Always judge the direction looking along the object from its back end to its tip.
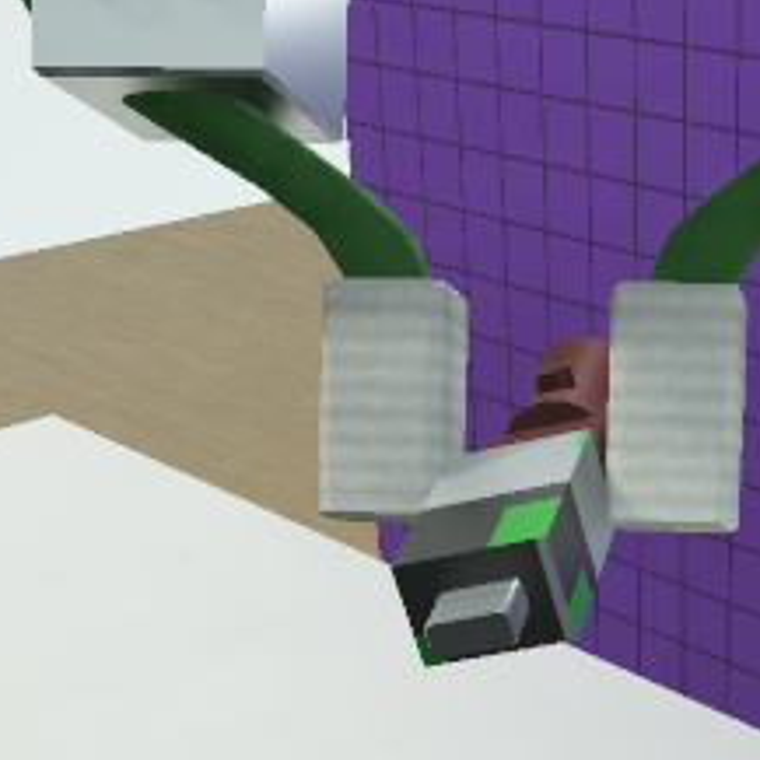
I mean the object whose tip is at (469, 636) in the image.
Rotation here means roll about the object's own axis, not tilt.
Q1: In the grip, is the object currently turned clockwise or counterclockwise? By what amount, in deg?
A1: Clockwise, 14 degrees

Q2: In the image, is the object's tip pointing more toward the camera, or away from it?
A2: Toward

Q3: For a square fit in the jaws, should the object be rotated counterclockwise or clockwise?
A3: Counterclockwise
